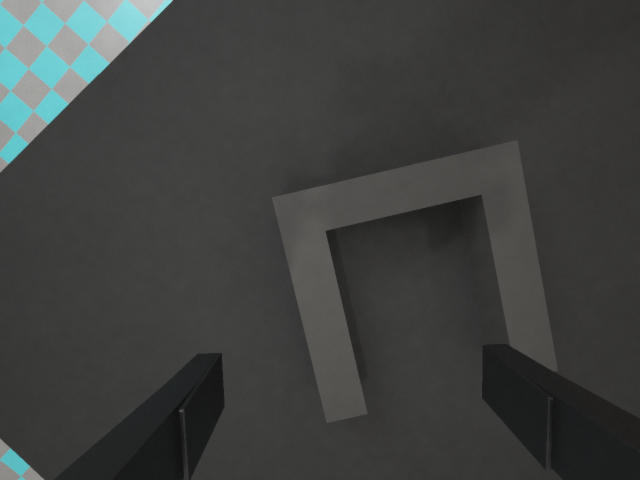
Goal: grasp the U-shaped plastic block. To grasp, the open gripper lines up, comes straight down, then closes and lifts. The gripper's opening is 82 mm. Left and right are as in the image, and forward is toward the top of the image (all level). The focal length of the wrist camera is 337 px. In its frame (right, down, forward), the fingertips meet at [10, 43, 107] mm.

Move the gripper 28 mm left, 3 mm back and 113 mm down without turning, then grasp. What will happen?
It's held firmly, and lifts cleanly.

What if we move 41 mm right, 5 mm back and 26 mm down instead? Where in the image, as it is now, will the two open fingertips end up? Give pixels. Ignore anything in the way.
[347, 359] and [553, 352]

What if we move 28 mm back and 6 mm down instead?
[230, 450] and [470, 442]

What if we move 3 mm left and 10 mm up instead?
[201, 397] and [487, 388]

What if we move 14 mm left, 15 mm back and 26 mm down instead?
[207, 384] and [414, 377]

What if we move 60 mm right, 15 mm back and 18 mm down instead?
[398, 393] and [615, 386]

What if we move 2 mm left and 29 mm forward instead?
[214, 288] and [479, 280]
